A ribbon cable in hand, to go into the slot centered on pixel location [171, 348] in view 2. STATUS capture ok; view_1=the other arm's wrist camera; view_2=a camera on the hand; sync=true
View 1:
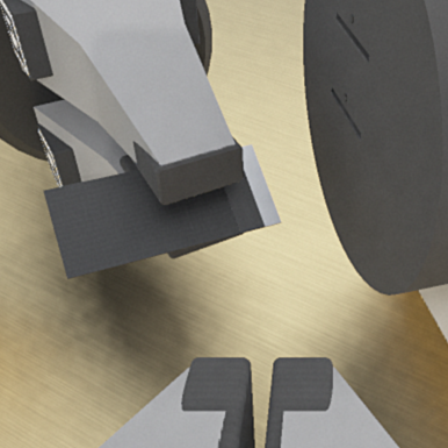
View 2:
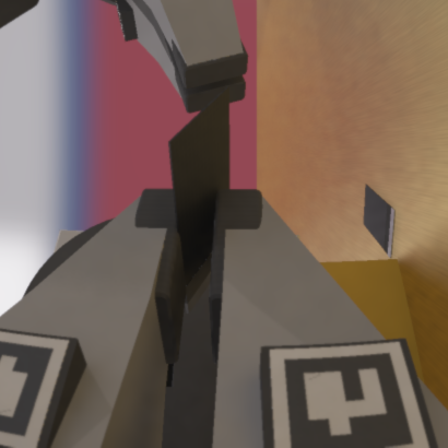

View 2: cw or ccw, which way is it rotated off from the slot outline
cw
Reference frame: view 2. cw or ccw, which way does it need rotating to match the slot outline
ccw
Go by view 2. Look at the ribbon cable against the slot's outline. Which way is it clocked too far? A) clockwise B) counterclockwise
A
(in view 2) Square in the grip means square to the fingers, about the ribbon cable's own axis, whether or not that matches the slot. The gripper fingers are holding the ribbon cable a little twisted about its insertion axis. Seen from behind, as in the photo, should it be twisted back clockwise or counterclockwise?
Counterclockwise
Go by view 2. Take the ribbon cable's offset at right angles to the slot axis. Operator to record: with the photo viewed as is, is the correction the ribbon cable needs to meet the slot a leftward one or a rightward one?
Leftward
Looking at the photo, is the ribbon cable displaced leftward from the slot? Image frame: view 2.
No
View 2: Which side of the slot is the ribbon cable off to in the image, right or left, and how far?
Right, 12 mm
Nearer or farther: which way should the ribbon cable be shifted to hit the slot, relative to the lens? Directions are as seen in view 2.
Nearer
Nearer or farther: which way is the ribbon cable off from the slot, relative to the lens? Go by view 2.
Farther
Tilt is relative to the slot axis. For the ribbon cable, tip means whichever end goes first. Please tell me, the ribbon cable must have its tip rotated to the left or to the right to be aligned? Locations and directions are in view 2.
To the right.
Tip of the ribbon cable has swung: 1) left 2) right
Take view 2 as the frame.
1
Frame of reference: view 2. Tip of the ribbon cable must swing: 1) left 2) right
2
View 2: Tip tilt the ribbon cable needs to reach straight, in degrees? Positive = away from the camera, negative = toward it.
+7°
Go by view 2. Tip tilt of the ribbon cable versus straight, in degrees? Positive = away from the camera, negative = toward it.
-7°
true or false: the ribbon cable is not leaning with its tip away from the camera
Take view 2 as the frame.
true
